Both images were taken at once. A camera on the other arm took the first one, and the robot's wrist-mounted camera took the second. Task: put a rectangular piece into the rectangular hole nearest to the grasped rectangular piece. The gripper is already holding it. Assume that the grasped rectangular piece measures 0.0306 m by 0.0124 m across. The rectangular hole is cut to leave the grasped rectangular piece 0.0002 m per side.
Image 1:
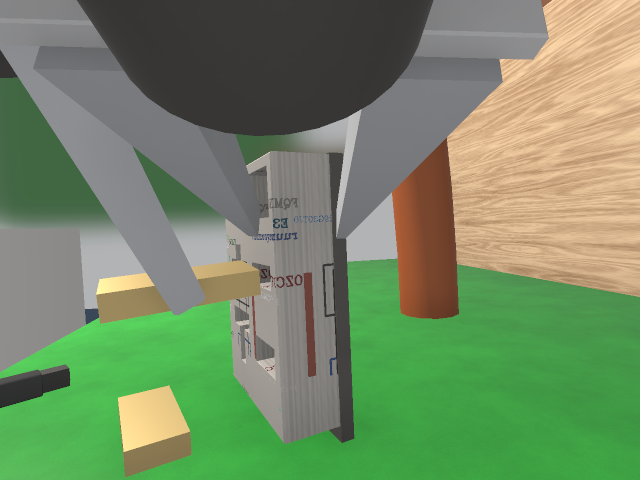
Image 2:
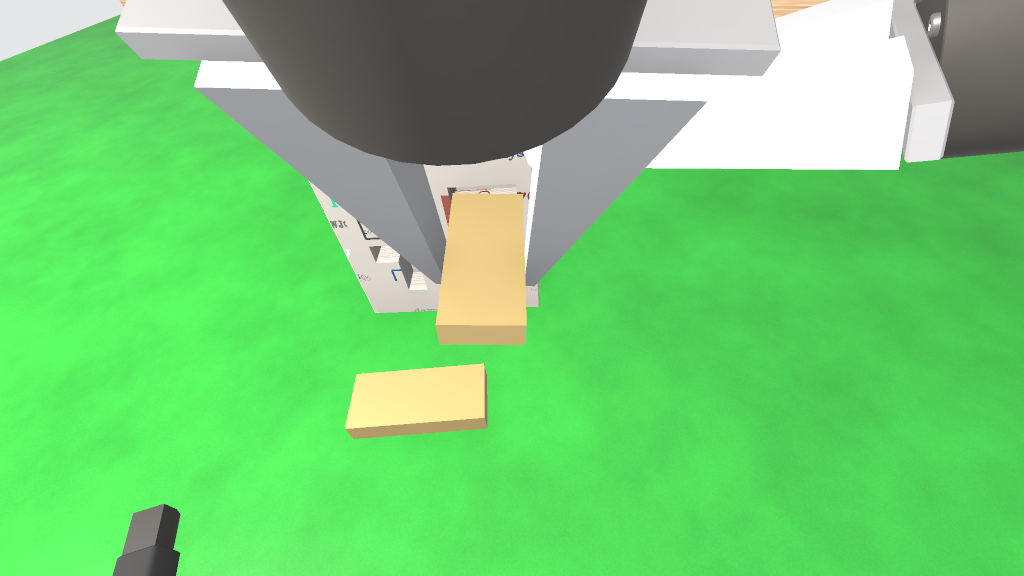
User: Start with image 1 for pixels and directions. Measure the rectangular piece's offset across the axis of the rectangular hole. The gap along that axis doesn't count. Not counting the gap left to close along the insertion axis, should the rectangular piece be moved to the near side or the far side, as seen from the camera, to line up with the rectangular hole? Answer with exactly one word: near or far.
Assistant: far
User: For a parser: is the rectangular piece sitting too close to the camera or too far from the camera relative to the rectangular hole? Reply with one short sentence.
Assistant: It is too close to the camera.
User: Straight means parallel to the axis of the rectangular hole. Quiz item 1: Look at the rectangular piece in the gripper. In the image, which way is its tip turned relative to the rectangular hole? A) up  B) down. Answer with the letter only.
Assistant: A
